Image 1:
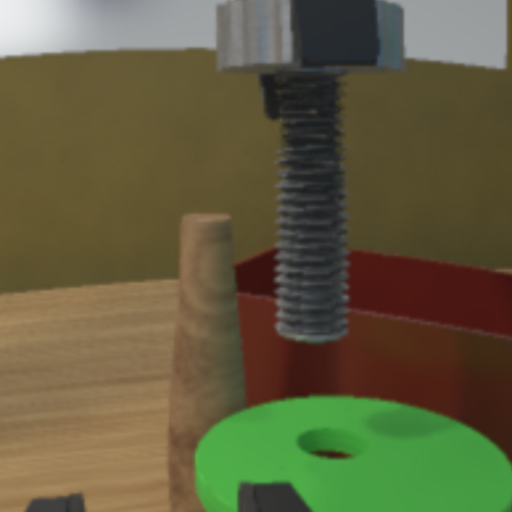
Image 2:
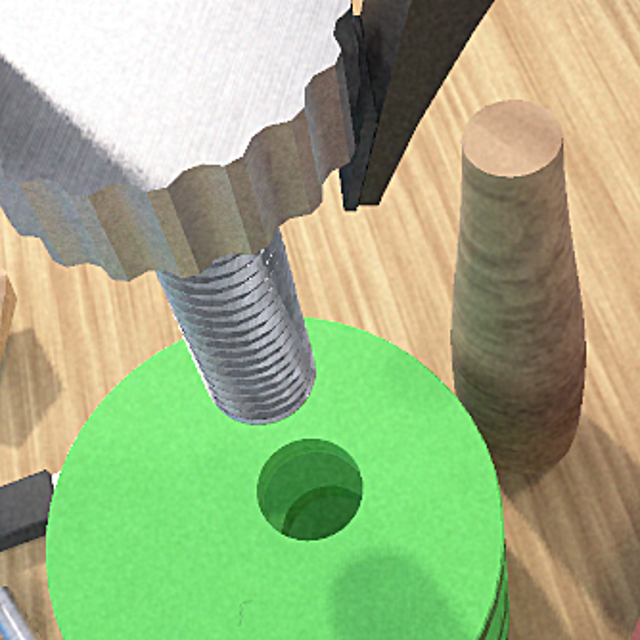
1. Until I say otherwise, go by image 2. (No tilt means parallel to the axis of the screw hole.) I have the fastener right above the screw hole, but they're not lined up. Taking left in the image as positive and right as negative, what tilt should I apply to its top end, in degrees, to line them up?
2.7°
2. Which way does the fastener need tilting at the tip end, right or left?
Right
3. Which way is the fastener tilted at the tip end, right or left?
Left
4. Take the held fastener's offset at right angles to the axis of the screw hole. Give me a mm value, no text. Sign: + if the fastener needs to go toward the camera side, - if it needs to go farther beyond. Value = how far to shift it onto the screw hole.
8.5
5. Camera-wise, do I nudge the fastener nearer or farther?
nearer
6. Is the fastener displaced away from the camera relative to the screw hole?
Yes
